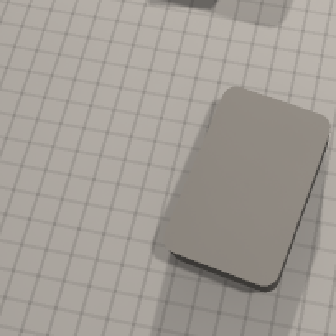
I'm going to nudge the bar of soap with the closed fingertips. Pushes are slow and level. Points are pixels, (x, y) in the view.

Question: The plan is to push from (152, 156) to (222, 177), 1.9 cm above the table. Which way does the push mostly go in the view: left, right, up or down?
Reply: right

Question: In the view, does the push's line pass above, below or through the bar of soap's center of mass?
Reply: Through it

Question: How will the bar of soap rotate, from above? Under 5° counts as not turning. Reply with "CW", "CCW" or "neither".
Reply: neither
